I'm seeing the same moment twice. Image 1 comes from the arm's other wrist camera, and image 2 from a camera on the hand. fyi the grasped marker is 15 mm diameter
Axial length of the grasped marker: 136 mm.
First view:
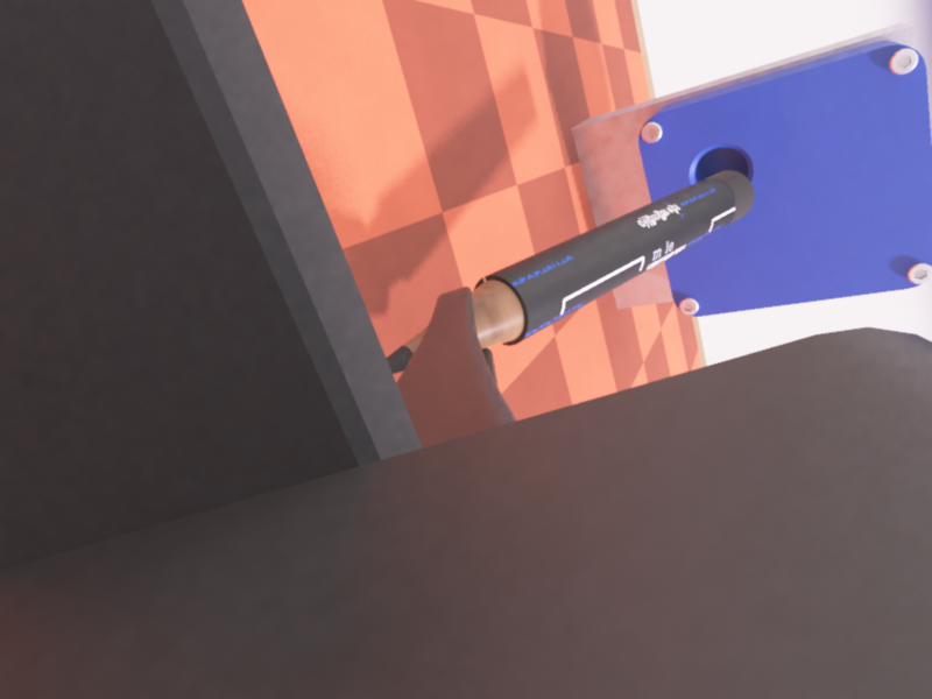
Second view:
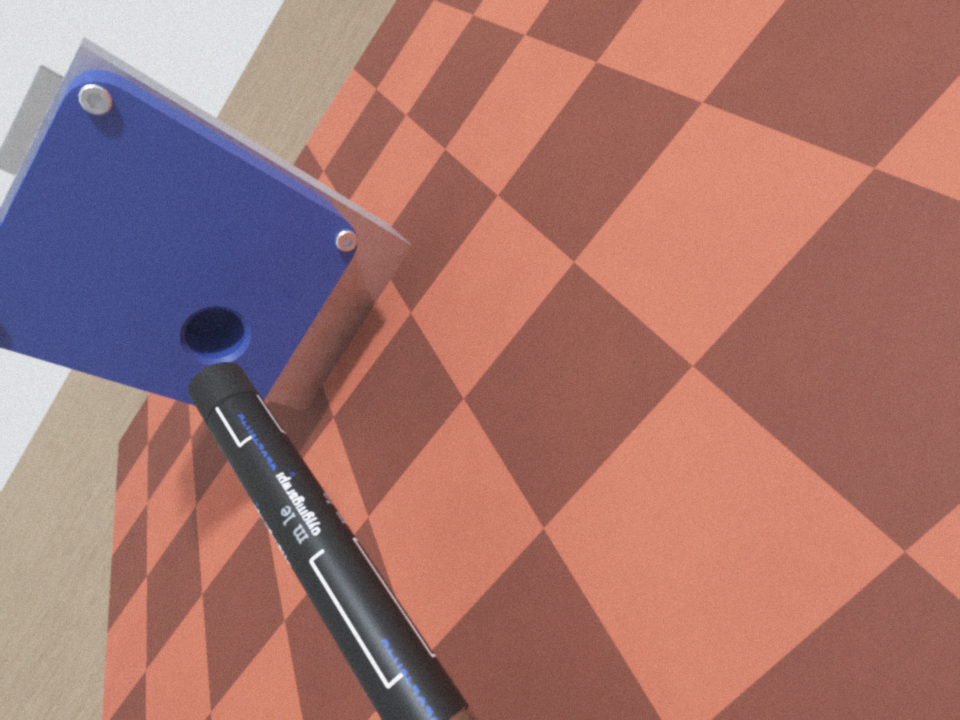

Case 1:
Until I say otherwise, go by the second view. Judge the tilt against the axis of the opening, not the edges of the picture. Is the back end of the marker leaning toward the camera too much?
No
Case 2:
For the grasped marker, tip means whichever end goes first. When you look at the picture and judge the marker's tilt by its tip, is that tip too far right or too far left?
The tip is too far left.
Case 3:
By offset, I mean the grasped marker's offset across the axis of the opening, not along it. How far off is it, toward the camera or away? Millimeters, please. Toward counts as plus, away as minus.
+3.4 mm
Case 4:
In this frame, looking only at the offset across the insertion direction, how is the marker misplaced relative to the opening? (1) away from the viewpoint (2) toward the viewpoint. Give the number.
2
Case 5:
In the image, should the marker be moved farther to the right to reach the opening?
Yes
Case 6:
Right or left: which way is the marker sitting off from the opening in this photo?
left
